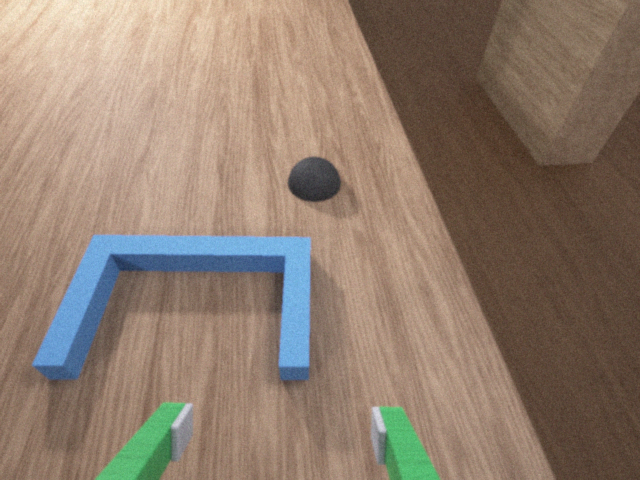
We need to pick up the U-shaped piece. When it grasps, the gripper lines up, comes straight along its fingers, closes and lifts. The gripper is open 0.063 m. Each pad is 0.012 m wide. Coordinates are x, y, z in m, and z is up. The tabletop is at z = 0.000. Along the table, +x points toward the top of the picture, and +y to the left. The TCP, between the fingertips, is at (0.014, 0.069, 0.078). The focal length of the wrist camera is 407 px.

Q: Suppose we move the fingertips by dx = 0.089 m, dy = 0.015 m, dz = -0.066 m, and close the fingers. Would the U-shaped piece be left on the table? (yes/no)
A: no

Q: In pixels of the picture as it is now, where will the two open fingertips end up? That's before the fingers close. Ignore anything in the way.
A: (220, 302) and (322, 304)

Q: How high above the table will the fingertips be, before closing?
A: 0.012 m

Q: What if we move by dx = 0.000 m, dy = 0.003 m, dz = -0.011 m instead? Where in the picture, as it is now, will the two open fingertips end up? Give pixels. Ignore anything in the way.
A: (192, 428) and (361, 431)
